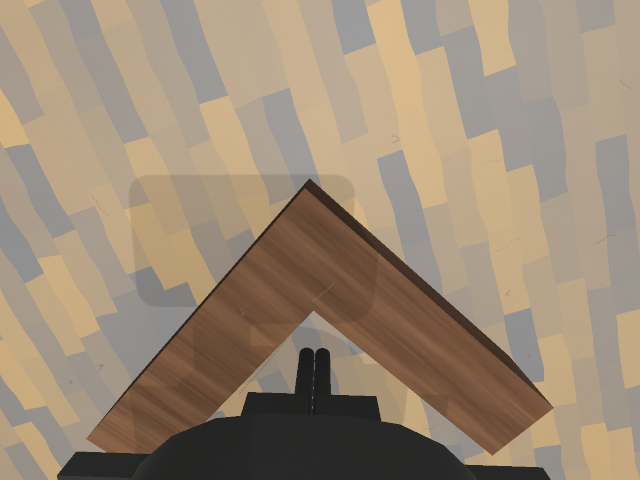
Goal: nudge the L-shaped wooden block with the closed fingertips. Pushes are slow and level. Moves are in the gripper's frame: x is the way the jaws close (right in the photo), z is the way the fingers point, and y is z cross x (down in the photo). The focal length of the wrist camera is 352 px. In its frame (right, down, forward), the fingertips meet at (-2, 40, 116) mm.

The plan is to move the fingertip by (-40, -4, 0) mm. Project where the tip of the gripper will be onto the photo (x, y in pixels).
(192, 347)

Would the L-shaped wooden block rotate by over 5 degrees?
Yes.
